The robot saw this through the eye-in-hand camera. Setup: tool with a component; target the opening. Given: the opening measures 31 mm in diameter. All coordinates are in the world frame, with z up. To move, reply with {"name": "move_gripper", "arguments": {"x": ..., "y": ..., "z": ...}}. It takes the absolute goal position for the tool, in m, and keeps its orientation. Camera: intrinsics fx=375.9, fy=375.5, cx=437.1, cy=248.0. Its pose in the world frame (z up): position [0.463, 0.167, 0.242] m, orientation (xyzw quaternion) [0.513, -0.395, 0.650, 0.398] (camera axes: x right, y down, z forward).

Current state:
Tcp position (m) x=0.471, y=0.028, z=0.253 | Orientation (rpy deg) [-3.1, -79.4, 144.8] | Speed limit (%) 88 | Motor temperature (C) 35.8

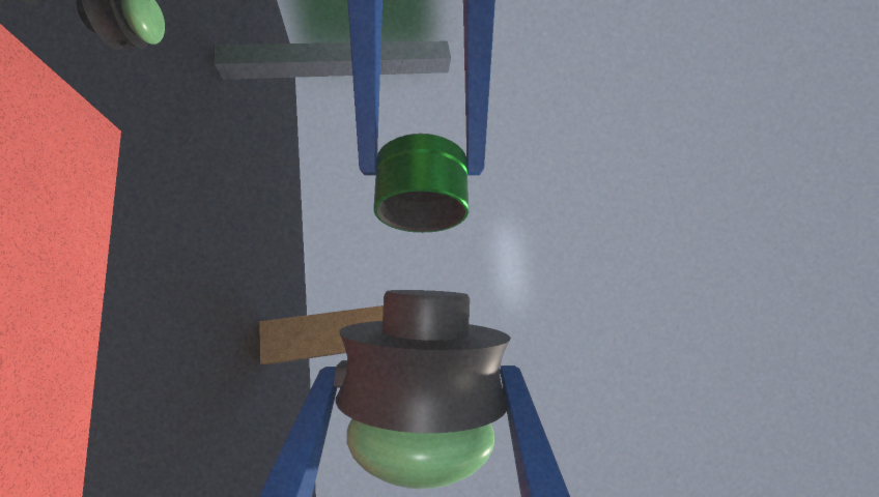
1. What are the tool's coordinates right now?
x=0.471, y=0.028, z=0.253
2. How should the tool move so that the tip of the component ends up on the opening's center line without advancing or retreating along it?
{"name": "move_gripper", "arguments": {"x": 0.471, "y": 0.029, "z": 0.251}}
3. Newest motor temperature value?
35.8 C
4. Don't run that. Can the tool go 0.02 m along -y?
{"name": "move_gripper", "arguments": {"x": 0.471, "y": 0.008, "z": 0.253}}
